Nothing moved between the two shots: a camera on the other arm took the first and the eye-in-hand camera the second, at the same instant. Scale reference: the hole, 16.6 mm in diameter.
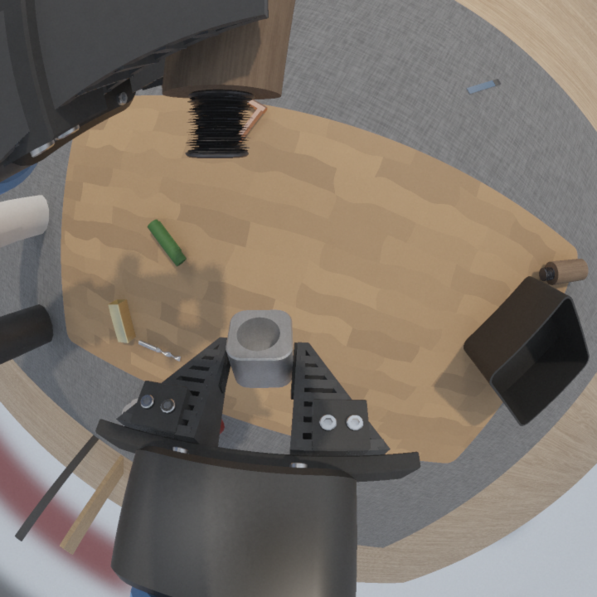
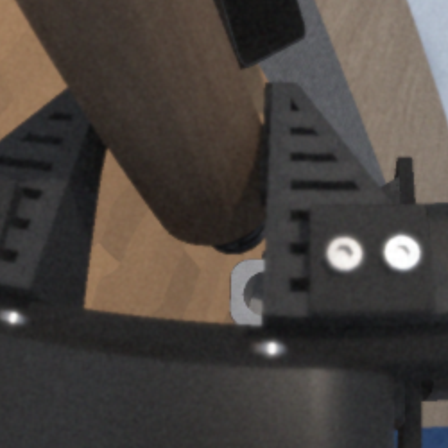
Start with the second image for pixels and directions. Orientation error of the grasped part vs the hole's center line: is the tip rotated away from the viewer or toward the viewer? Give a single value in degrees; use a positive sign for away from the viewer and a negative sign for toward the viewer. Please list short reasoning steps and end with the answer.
If it were straight, the grasped part would be seen about 27° from end-on
It's seen about 36° from end-on
Its tail end leans 36 - 27 = 9° away from the viewer, so its tip points toward the viewer
=> -9
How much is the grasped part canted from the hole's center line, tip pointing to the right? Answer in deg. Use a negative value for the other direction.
6
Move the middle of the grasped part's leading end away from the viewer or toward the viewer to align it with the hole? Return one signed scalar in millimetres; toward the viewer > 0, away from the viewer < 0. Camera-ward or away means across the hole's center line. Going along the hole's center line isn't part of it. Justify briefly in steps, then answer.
The second image: tip at (238, 226), hole at (268, 293)
The first image: tip at (217, 155), hole at (258, 333)
Let g be the gap along the axis, d the offset away from the second image's camera, and s the offset to the right in the second image
s ≈ -1.9 mm
In the second image it looks 16.9 mm out along the axis: 0.34 g + 0.94 d + 0.01 s = 16.9
In the first image it looks 42.7 mm out along the axis: 0.64 g + 0.11 d - 0.76 s = 42.7
Solving: g = 65.4 mm, d = -5.7 mm
=> -5.7
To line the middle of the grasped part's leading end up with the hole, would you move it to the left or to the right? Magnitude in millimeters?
1.9 mm right
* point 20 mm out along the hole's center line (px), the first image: (253, 293)
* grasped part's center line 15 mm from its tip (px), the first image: (221, 95)
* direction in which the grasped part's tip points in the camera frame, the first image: [-0.12, 0.82, 0.56]
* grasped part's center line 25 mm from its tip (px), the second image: (202, 162)
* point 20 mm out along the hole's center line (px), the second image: (261, 272)
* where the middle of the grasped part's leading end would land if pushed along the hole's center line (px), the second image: (267, 309)
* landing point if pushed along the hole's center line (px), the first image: (243, 332)
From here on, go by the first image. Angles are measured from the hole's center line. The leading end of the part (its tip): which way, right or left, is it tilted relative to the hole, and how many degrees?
Left, 8°
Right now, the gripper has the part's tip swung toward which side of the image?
Left
